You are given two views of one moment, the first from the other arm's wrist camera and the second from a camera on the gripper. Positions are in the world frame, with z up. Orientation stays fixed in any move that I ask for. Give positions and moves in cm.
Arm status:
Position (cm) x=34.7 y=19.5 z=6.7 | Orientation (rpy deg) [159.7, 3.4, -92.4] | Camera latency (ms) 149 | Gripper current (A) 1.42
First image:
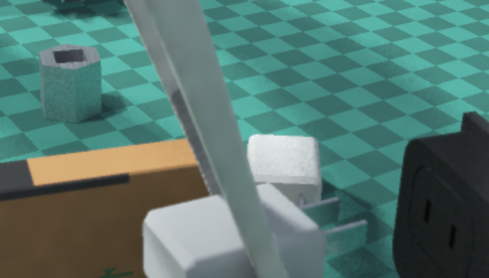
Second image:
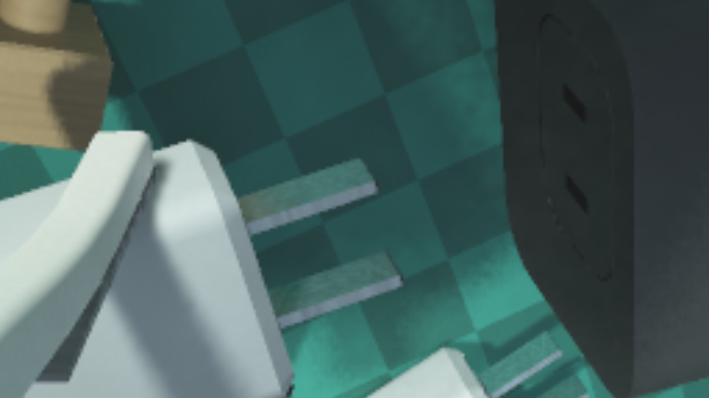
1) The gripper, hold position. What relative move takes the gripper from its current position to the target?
x=0.0 y=0.0 z=0.0
